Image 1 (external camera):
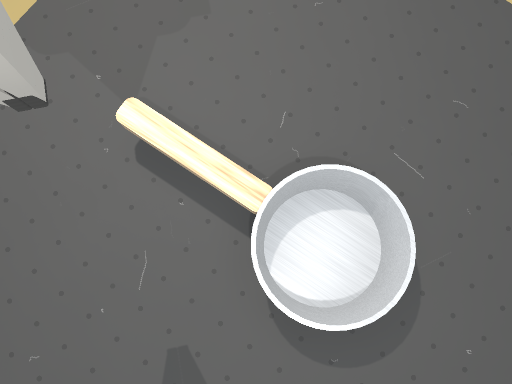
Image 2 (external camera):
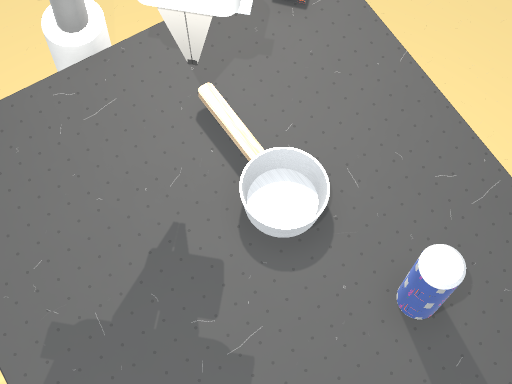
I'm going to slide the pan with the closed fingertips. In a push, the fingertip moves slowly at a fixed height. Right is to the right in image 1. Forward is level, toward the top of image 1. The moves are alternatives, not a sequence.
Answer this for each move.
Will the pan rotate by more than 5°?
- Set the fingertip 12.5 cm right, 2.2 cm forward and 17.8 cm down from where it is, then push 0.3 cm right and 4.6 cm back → No
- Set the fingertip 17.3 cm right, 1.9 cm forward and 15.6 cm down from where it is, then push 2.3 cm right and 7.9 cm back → Yes
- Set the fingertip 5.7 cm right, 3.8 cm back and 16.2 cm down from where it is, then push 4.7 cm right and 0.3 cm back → No
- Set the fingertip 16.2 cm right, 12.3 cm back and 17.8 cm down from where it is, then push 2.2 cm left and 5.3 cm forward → No
